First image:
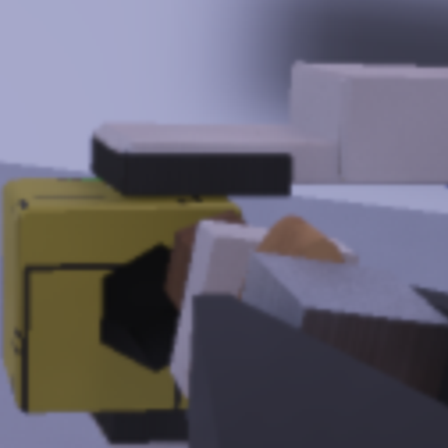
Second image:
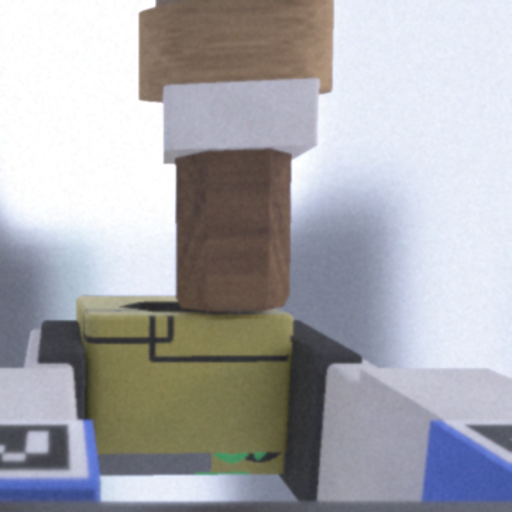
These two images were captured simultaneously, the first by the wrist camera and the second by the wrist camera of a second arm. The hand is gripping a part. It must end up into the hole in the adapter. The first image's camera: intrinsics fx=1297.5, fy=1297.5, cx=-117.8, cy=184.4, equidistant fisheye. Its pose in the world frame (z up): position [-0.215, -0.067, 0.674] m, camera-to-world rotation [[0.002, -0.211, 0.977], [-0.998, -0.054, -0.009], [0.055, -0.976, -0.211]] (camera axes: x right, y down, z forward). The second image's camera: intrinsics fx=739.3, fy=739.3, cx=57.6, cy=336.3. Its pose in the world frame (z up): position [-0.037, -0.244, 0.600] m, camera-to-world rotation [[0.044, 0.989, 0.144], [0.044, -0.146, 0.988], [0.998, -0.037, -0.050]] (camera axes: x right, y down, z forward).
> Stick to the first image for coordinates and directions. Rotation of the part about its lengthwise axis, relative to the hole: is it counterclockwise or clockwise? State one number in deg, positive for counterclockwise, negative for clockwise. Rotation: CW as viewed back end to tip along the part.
-9

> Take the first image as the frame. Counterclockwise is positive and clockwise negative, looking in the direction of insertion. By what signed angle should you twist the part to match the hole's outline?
+9°

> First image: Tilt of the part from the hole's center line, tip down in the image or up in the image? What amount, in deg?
up, 1°

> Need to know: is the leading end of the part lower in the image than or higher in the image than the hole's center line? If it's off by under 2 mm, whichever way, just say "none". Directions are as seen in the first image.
higher

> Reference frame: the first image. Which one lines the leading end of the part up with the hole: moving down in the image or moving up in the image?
down
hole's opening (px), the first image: (158, 308)
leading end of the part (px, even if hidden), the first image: (216, 263)
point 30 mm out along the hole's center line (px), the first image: (203, 366)
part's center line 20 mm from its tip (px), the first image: (247, 298)
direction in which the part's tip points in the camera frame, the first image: [0.03, -0.19, 0.98]
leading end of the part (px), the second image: (231, 307)
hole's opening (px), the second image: (178, 306)
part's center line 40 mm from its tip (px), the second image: (233, 56)
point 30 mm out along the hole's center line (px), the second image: (181, 132)
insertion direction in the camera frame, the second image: [0.00, 0.99, 0.15]
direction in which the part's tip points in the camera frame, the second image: [0.02, 0.99, 0.12]
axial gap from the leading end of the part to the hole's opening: 1 mm
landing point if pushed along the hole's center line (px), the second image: (231, 312)
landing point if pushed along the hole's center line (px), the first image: (215, 262)

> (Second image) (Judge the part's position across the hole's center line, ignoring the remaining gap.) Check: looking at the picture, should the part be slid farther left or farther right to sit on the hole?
Farther left

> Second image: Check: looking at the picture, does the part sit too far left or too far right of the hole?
Too far right
